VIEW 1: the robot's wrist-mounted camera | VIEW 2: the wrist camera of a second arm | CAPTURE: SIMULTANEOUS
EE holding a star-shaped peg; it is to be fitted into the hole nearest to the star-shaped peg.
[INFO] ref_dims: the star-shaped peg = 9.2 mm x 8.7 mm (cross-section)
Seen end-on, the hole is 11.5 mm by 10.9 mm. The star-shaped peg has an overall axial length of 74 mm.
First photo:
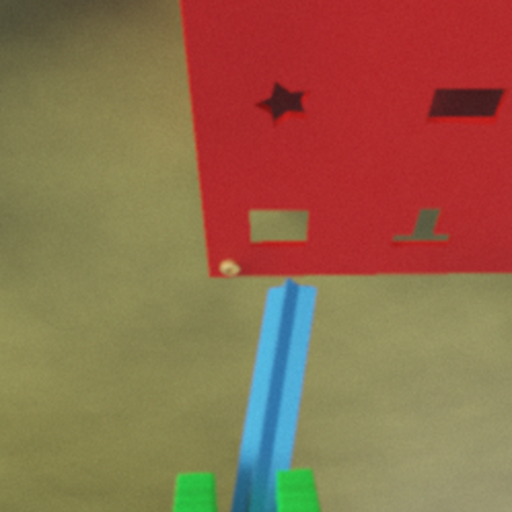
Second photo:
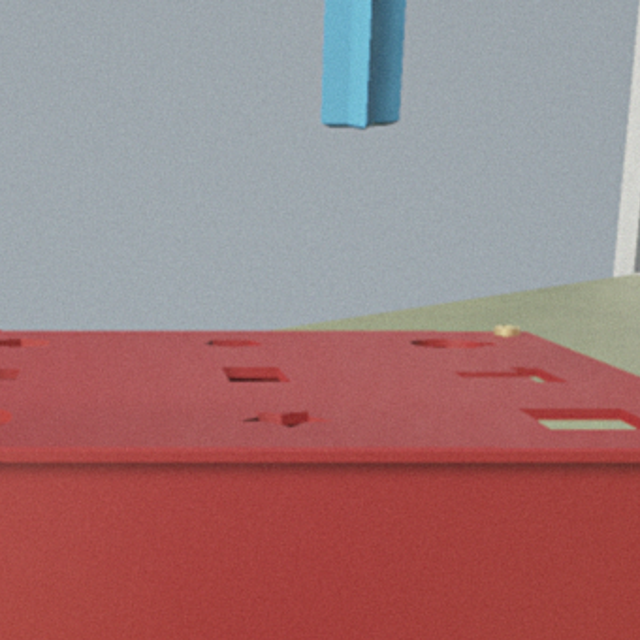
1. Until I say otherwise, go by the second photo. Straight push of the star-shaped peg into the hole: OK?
No. Swing the star-shaped peg's tail end 12° to the far side, pivoting on its tip. Move the star-shaped peg 7.3 mm left and 1.4 mm to the near side. Then guide it straight in.
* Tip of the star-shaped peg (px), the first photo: x=295, y=290
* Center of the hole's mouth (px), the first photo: x=284, y=105
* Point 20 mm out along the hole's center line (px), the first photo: x=290, y=195
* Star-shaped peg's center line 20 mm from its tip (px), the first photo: x=279, y=385
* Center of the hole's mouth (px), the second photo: x=285, y=418
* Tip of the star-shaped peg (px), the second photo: x=357, y=124
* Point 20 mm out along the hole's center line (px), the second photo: x=290, y=254
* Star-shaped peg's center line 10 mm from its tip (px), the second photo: x=361, y=34
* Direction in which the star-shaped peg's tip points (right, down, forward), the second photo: [0.03, 0.90, 0.44]
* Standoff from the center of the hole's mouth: 35.0 mm
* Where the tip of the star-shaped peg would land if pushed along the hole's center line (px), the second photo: x=344, y=418
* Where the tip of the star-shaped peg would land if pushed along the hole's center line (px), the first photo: x=284, y=134
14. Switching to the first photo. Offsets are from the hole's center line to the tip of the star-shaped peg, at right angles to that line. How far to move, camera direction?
7.4 mm toward the camera.
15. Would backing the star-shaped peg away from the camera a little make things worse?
Yes
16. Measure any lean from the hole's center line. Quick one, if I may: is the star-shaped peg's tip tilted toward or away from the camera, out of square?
Away
